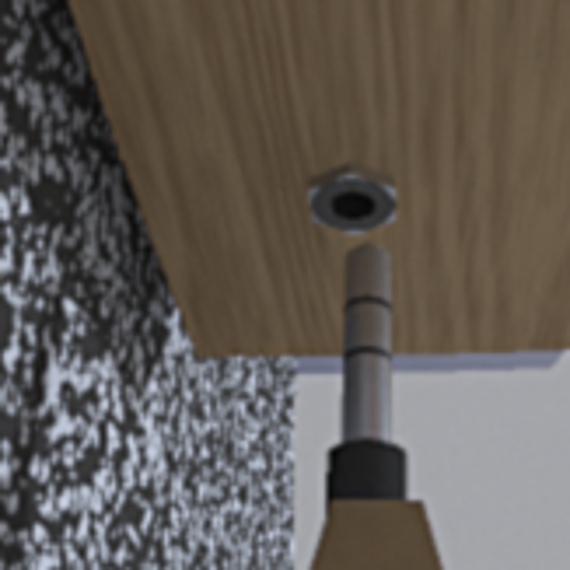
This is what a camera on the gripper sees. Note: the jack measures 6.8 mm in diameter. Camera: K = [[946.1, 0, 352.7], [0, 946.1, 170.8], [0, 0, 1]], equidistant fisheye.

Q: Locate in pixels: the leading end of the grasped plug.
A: (367, 252)
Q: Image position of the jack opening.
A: (352, 205)
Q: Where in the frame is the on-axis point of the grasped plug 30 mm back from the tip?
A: (366, 454)
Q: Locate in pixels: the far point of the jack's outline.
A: (352, 220)
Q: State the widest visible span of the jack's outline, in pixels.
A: 47 px
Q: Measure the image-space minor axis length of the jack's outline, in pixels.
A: 29 px
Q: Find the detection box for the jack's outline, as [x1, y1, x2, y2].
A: [329, 190, 376, 219]
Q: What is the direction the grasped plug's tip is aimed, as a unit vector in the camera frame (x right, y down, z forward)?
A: [0.01, -0.78, 0.63]
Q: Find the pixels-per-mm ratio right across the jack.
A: 6.9
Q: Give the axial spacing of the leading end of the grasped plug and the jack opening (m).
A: 0.0084 m
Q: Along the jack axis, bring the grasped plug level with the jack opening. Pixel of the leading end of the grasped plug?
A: (368, 205)
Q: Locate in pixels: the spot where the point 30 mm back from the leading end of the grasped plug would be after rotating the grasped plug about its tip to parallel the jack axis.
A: (365, 452)
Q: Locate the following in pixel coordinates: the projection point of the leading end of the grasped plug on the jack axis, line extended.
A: (351, 253)
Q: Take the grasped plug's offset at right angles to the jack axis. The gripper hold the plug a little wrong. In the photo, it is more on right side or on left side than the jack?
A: Right side
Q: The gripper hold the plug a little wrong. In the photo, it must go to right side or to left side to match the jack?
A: Left side
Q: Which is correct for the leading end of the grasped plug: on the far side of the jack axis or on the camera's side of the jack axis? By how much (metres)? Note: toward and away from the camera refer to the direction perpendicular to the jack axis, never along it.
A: Camera's side, 0.0002 m
